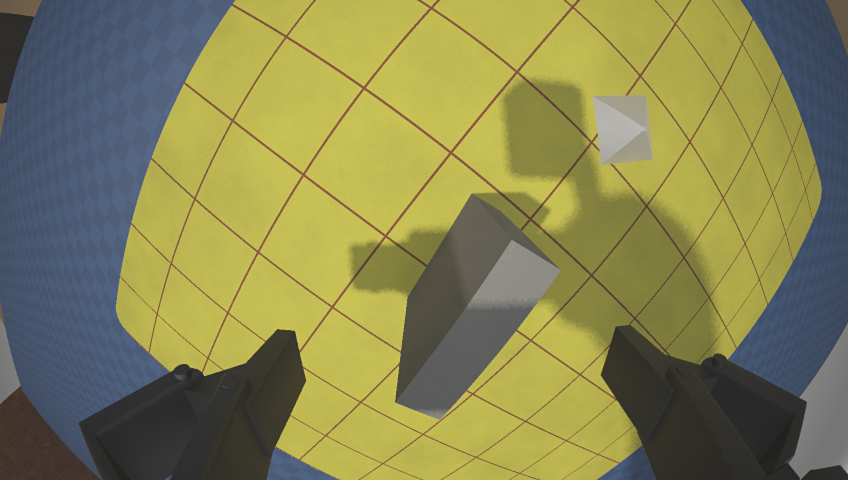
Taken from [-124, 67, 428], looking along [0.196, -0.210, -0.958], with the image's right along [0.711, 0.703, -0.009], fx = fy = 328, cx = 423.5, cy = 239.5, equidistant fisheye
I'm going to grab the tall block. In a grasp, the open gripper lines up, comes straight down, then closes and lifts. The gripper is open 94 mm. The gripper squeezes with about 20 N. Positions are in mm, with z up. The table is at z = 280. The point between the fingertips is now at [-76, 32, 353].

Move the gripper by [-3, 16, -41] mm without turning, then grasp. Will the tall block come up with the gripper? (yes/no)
yes
